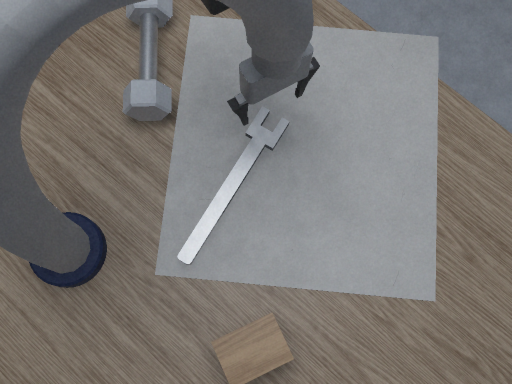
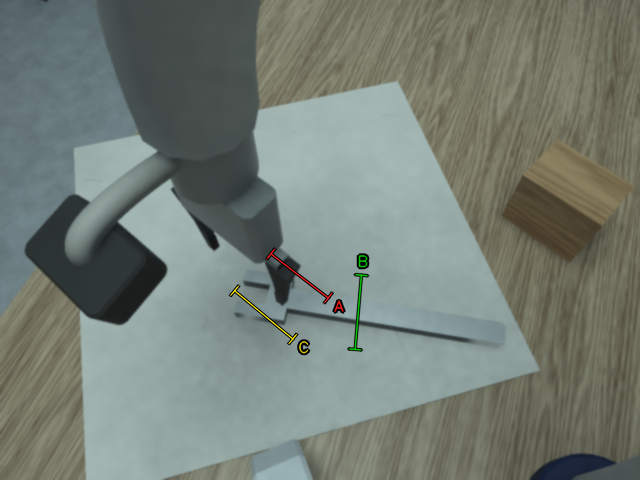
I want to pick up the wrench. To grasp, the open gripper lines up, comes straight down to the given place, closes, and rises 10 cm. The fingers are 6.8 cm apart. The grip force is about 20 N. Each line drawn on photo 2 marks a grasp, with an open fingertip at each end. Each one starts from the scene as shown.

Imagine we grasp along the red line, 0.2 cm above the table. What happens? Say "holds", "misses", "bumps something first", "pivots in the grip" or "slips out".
bumps something first

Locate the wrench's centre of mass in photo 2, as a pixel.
(356, 311)

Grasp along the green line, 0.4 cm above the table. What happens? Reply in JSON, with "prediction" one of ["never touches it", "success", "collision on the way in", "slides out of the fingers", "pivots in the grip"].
{"prediction": "success"}
